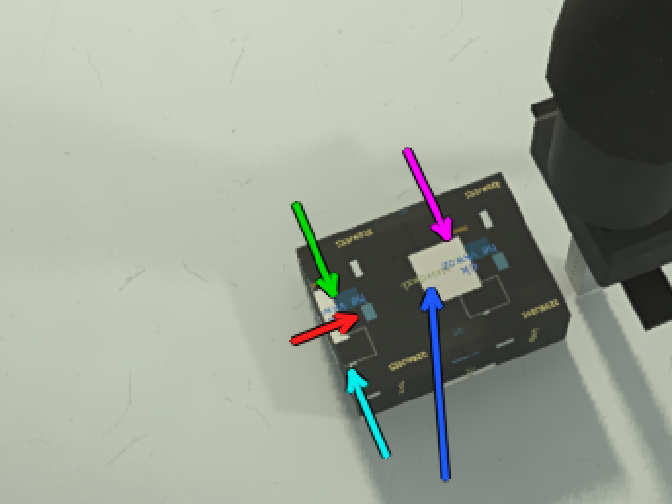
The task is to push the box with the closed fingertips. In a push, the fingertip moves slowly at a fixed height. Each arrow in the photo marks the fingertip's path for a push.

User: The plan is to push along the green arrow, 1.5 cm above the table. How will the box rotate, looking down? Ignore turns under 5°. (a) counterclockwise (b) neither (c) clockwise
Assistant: a

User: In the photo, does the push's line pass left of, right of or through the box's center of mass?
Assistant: Left of it

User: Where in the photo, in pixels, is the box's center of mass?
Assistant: (431, 294)

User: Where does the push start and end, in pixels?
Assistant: From (296, 205) to (333, 293)
